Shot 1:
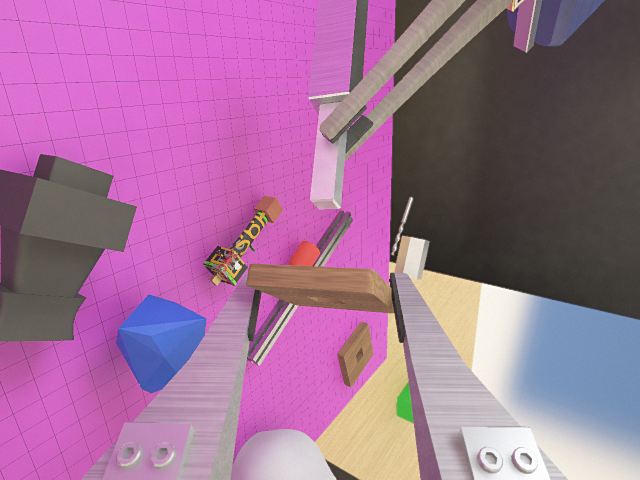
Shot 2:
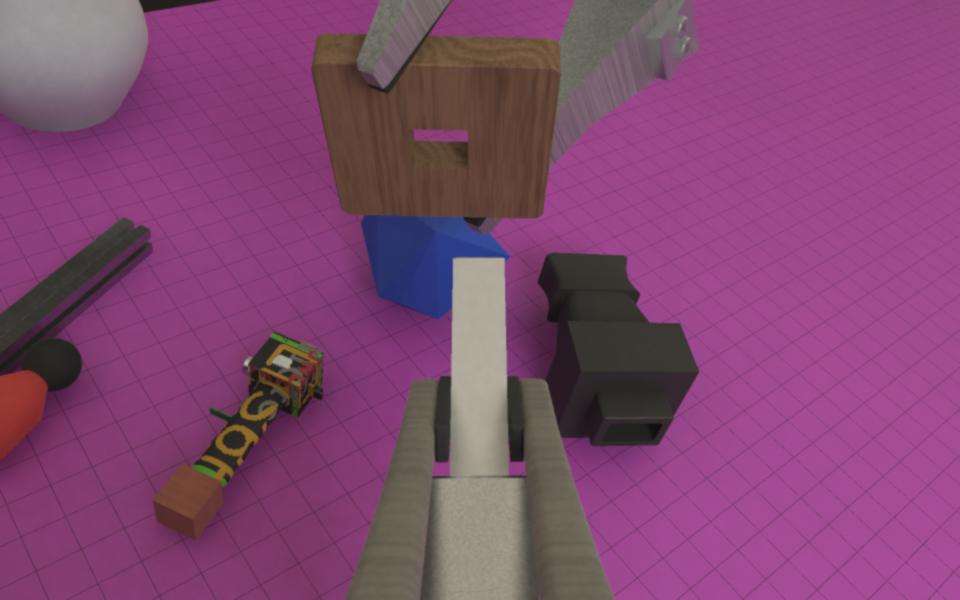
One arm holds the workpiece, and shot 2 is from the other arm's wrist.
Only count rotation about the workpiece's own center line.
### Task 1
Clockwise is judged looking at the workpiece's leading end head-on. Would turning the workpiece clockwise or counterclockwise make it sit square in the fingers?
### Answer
counterclockwise
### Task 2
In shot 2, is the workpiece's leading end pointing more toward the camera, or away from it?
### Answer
toward
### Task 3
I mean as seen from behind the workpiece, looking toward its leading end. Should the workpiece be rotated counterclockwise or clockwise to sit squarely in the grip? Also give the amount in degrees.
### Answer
19° clockwise
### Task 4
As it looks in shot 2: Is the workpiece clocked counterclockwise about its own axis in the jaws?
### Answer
no
